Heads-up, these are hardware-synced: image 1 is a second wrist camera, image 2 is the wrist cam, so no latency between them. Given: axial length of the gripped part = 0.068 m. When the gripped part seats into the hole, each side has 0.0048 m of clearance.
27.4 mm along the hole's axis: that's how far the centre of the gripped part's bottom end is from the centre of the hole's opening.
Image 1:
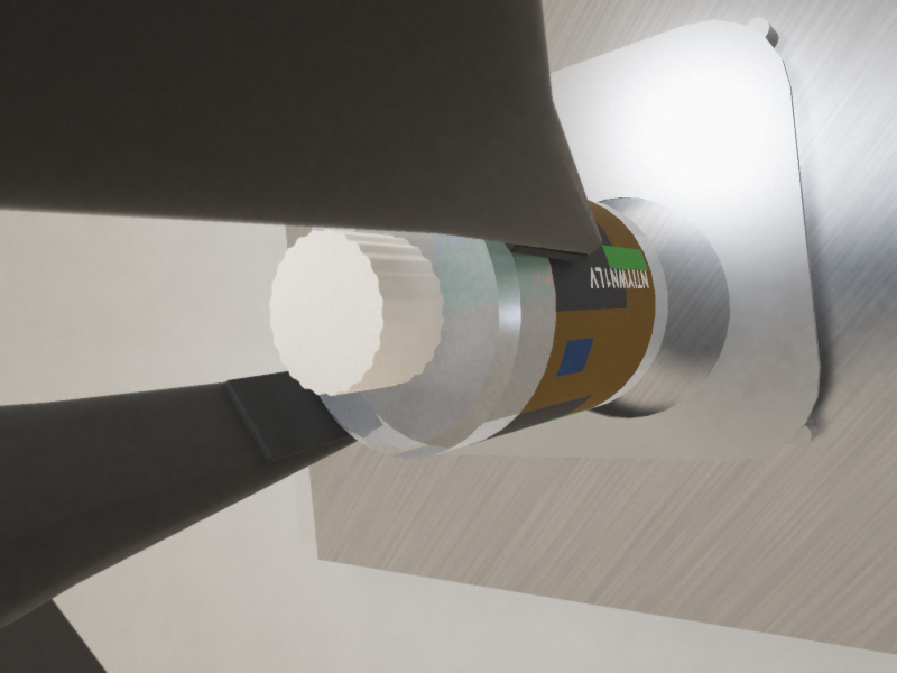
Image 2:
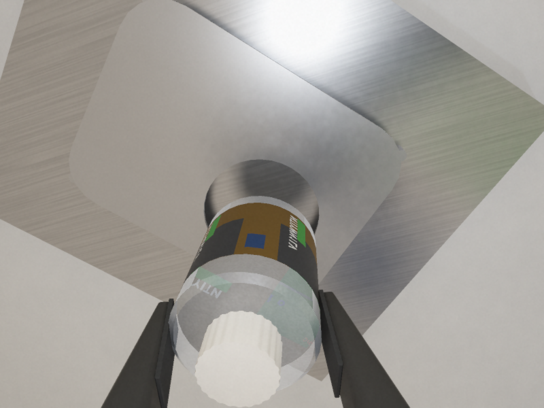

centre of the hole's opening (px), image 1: [615, 308]
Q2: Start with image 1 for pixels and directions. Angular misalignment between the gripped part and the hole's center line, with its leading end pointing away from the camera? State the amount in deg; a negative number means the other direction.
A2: 0
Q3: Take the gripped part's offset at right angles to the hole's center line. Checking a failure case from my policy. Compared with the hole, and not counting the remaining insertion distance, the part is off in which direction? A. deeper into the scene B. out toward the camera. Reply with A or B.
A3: B
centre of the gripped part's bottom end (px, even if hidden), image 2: [260, 244]
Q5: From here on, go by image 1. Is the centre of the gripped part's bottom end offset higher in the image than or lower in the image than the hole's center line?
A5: higher
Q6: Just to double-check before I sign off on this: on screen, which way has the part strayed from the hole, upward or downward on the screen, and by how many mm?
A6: Upward, 1 mm
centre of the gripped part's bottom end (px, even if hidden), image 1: [569, 305]
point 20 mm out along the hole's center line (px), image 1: [577, 311]
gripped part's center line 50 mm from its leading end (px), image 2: [245, 328]
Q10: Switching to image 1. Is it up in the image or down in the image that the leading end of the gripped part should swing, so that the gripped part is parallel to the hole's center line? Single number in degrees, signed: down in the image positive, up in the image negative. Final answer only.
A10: 0
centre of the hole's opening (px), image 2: [261, 214]
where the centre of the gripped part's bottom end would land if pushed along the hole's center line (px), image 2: [266, 215]
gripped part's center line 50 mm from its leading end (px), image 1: [412, 310]
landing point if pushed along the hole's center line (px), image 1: [623, 302]
